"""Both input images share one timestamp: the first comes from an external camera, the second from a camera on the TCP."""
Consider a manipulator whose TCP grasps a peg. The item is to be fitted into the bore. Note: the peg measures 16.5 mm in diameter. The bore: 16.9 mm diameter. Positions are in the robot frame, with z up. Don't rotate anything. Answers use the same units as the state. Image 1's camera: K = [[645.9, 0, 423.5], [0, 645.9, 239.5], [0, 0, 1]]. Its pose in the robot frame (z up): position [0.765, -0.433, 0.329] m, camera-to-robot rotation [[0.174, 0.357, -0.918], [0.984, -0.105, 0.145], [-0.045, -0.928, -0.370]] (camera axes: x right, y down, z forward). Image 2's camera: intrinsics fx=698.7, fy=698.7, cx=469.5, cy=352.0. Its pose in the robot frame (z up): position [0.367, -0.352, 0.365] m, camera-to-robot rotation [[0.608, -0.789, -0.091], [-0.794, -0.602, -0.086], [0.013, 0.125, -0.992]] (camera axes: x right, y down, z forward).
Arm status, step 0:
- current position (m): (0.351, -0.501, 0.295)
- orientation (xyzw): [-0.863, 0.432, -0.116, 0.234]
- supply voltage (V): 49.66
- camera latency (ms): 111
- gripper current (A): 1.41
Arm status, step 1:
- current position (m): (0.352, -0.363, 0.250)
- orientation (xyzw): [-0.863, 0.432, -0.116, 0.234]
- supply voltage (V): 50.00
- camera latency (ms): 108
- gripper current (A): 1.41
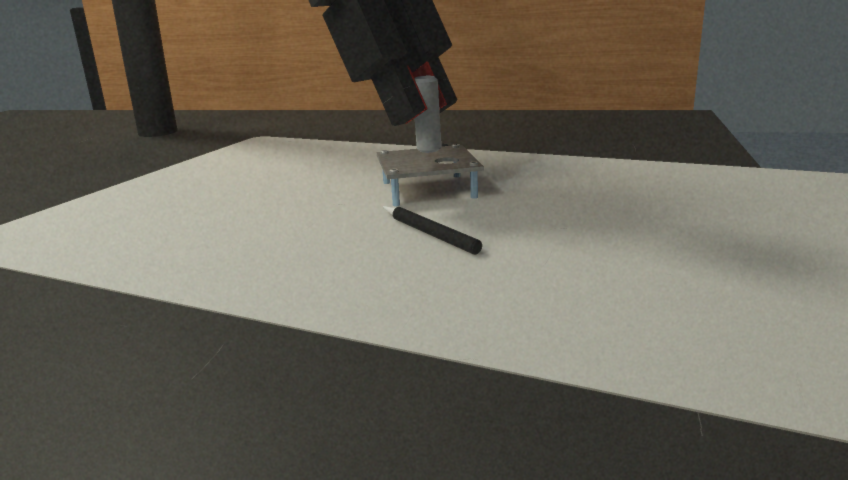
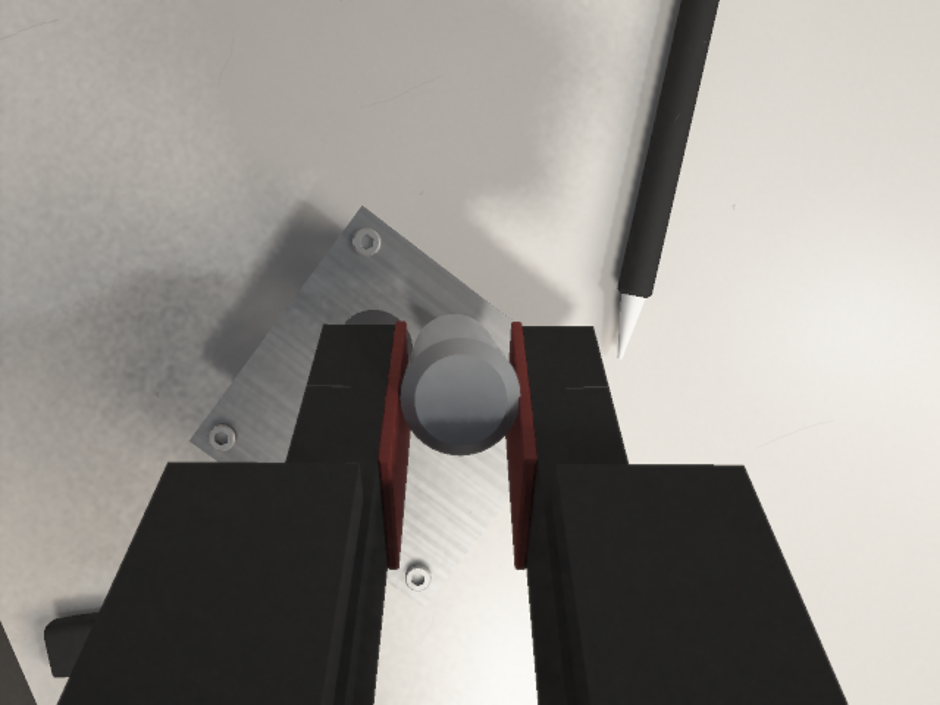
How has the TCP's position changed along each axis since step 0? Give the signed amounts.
(0.001, 0.138, -0.045)
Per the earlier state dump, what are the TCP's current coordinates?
(0.352, -0.363, 0.250)
